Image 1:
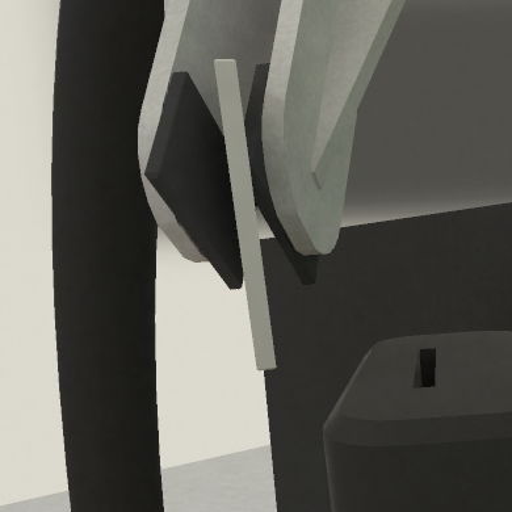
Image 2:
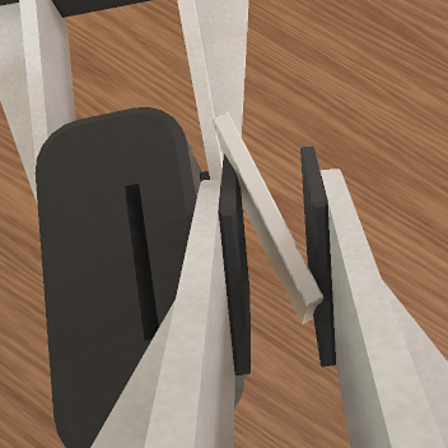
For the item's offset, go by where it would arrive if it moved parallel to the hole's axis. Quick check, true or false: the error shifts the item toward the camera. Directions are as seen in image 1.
False
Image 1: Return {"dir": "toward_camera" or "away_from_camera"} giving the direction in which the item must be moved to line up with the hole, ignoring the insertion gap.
{"dir": "toward_camera"}
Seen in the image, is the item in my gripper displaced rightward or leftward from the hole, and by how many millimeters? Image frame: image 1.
Leftward, 19.6 mm
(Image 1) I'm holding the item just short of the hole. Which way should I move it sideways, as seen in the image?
Right.
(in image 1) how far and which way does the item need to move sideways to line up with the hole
19.6 mm right
